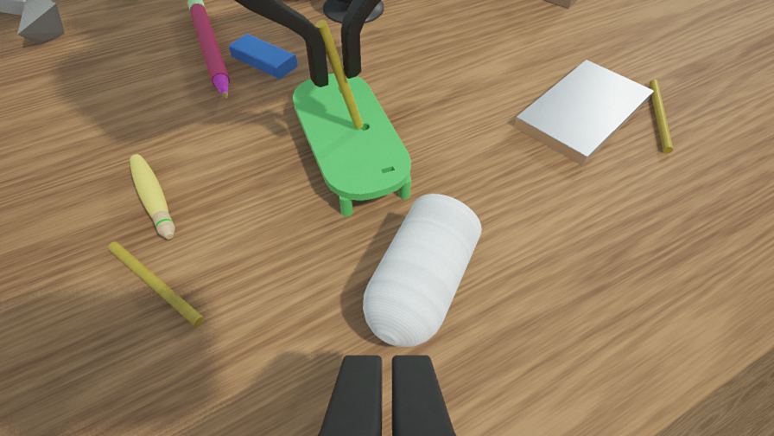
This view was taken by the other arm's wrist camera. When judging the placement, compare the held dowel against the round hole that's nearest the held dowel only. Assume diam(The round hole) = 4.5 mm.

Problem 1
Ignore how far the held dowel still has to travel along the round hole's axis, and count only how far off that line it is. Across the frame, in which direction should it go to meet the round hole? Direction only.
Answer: right

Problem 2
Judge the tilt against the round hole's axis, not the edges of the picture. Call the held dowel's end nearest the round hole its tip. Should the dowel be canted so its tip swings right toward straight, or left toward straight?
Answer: Left

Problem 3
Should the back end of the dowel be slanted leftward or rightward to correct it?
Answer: It should be slanted rightward.

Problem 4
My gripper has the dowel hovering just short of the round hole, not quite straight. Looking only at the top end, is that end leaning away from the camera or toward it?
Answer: Toward the camera.

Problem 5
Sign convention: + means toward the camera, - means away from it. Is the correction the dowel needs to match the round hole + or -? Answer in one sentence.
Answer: The correction is -.
